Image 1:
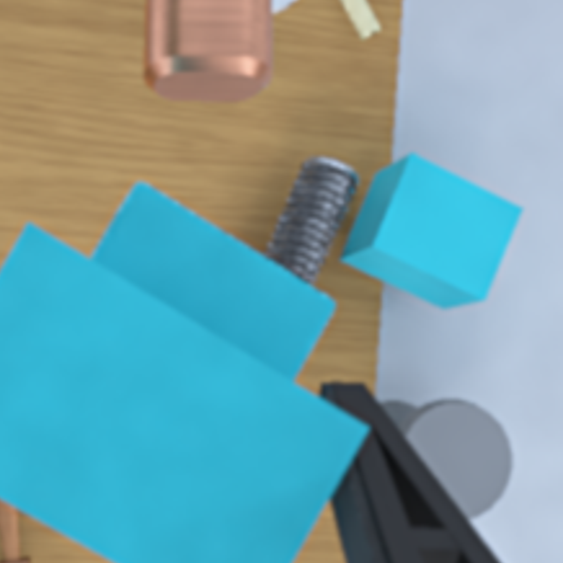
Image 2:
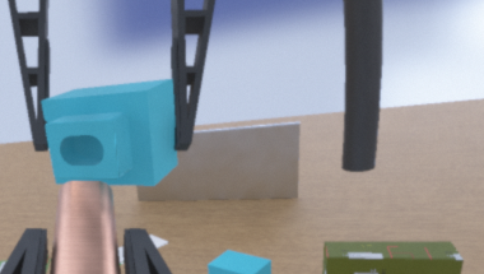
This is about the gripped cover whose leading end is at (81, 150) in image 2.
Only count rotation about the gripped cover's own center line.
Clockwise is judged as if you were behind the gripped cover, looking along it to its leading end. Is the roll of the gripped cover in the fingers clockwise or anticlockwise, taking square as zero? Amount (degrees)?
9.5 deg clockwise
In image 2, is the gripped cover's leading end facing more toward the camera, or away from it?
Toward
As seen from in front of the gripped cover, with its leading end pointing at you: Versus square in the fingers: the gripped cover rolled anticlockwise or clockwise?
Anticlockwise
